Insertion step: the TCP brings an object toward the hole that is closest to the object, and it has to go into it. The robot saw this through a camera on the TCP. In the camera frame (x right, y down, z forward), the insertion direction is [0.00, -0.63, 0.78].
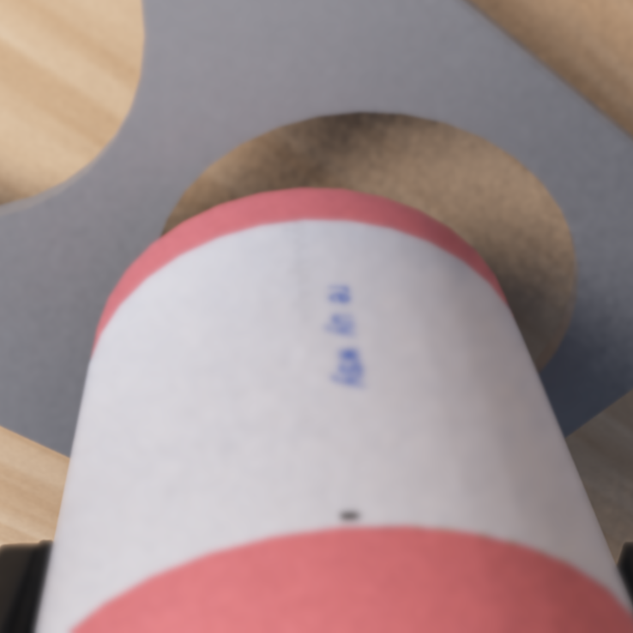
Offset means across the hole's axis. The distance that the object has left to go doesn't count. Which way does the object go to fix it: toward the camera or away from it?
Toward the camera, 5 mm.

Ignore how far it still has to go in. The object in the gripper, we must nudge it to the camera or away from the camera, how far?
To the camera, 5 mm.

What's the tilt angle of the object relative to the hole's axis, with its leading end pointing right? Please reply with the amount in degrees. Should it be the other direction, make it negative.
-5

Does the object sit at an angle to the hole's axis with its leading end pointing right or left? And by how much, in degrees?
left, 5°

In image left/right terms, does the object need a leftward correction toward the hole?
No

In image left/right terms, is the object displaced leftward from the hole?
Yes

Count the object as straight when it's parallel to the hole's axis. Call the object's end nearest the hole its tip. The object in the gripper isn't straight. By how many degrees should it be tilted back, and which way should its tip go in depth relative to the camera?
3°, tip toward the camera

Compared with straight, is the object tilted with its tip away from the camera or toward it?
It's tilted with its tip away from the camera.

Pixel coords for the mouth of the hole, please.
(364, 303)

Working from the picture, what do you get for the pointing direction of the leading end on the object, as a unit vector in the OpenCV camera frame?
[-0.09, -0.59, 0.81]

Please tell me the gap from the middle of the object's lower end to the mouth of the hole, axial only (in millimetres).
4 mm

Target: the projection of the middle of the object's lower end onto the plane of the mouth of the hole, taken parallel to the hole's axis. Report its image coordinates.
(307, 338)

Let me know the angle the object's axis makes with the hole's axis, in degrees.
6°
